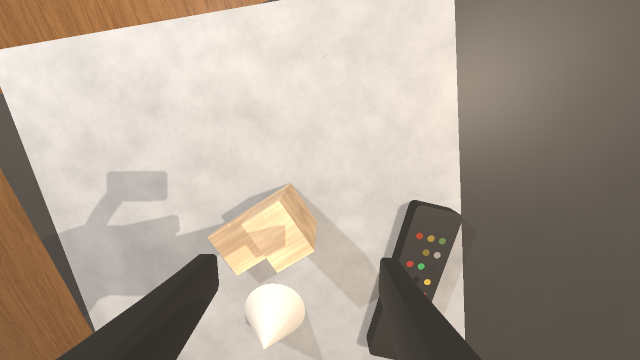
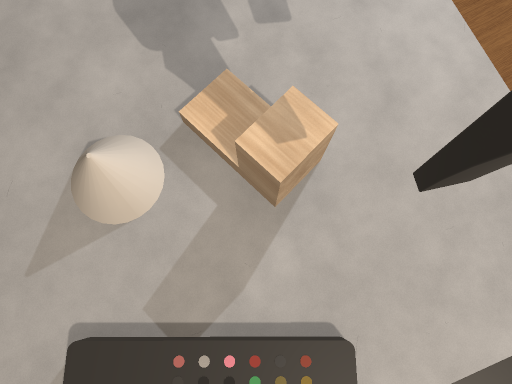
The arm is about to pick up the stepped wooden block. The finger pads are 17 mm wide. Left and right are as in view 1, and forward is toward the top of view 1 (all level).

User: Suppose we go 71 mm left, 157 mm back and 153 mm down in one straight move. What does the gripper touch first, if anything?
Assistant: The cone
